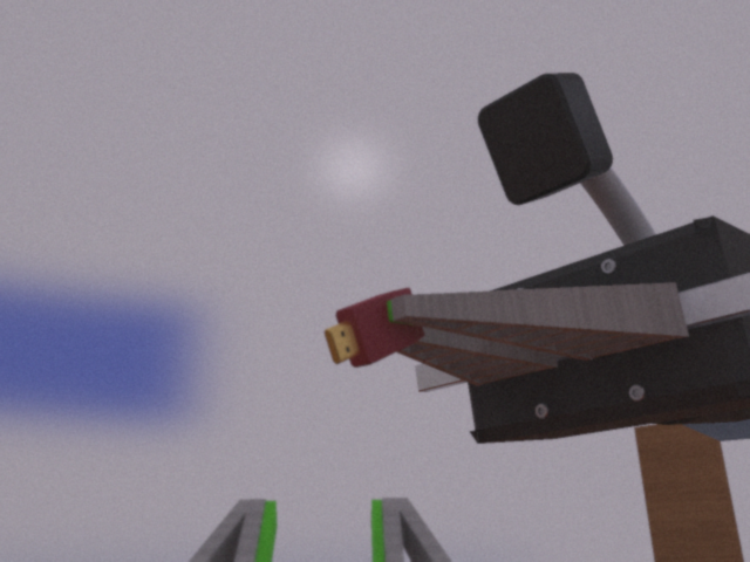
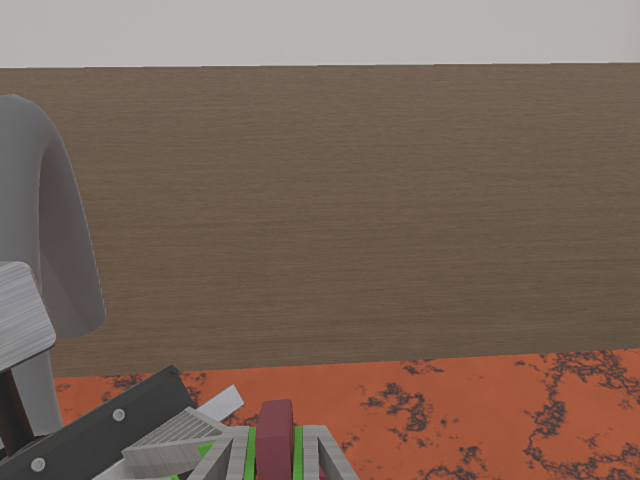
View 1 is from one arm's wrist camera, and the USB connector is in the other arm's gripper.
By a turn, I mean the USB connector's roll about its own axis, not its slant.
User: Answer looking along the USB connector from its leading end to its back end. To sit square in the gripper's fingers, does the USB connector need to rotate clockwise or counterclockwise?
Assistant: Counterclockwise
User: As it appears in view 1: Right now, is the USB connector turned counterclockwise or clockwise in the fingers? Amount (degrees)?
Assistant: Clockwise, 4°
